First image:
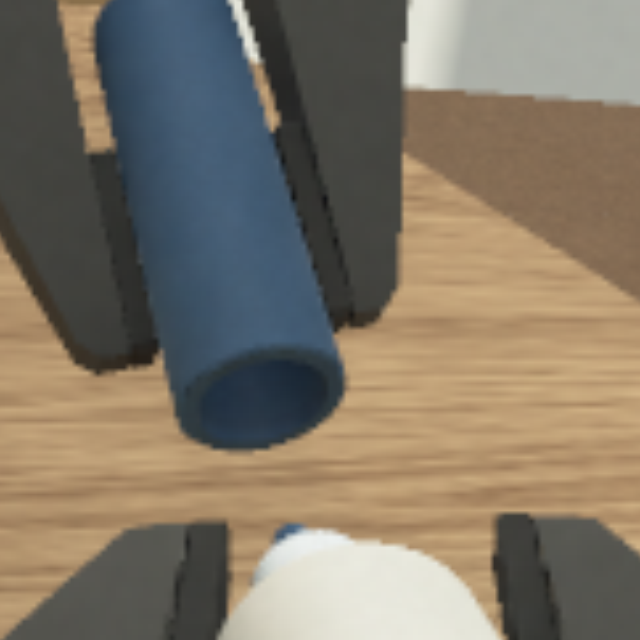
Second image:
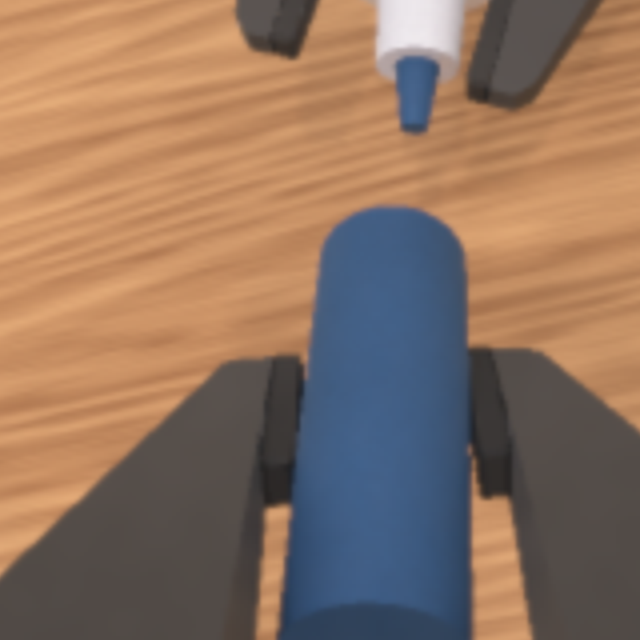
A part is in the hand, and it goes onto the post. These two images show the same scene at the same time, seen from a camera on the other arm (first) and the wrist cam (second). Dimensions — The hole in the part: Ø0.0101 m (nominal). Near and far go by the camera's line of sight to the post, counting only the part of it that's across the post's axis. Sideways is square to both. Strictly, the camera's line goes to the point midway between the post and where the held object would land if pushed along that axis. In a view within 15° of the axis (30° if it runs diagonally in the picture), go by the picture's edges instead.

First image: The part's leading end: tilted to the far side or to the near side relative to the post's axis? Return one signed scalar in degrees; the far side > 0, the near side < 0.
31.5
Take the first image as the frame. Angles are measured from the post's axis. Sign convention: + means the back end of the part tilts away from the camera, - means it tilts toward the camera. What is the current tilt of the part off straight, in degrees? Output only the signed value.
-31.5
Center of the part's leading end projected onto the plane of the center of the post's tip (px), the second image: (402,109)
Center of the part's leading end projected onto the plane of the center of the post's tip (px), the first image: (303,484)
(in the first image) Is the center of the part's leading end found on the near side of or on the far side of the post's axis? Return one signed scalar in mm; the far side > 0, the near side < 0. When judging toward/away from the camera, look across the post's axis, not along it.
-3.5
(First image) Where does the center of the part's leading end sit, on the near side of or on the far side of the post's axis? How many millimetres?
3.5 mm to the near side
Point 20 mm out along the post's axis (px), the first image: (242,429)
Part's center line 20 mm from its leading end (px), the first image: (209,206)
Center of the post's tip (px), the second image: (413,129)
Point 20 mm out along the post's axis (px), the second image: (402,331)
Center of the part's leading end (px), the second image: (393,263)
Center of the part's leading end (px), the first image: (262,402)
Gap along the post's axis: 15.0 mm
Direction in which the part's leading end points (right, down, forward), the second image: [0.03, -0.63, 0.77]
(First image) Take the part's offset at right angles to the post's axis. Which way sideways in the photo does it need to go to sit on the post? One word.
left
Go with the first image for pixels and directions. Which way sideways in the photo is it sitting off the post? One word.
right
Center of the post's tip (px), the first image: (292,541)
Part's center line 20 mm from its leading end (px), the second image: (385,425)
